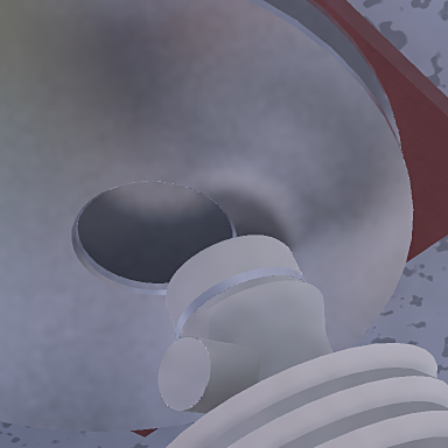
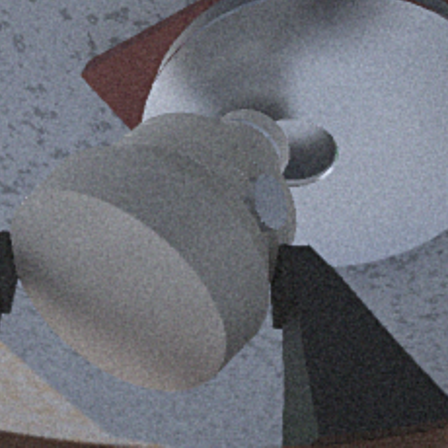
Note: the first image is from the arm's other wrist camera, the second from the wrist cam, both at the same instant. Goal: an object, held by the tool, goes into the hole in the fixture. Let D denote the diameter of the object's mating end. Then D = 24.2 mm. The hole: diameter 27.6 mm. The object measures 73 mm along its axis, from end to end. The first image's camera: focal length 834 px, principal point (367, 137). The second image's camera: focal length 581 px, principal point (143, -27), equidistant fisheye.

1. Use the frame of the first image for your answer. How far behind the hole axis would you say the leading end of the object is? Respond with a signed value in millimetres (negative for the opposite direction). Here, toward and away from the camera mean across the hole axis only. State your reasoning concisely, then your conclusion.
The first image: tip at (228, 276), hole at (155, 241)
The second image: tip at (252, 144), hole at (291, 154)
Let g be the gap along the axis, d the offset away from the first image's camera, and s the offset to the right in the first image
s ≈ 13.4 mm
In the first image it looks 5.2 mm out along the axis: 0.71 g + 0.7 d - 0.04 s = 5.2
In the second image it looks -2.4 mm out along the axis: 0.69 g - 0.69 d - 0.21 s = -2.4
Solving: g = 4.4 mm, d = 3.8 mm
Answer: 3.8
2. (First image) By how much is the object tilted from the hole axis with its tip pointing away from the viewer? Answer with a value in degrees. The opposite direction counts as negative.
-7
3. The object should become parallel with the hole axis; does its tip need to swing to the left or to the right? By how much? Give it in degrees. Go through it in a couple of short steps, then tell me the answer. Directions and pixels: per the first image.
Tip at (228, 276)
30 mm back along its center line: (290, 423)
If it were straight, that would be at (225, 422)
The difference has a component of 66.8 px to the right
At about 6.37 px/mm, that's 66.8 / 6.37 = 10.5 mm
Its rear end leans asin(10.5 / 30) = 20° that way, so its tip points to the left
Answer: right, 20°
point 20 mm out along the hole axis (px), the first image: (145, 330)
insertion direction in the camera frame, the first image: [-0.11, -0.62, 0.78]
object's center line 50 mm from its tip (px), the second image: (165, 241)
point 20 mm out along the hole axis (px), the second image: (287, 203)
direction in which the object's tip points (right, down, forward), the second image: [0.54, -0.21, 0.81]
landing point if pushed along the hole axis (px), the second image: (253, 135)
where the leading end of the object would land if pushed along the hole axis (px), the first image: (229, 258)
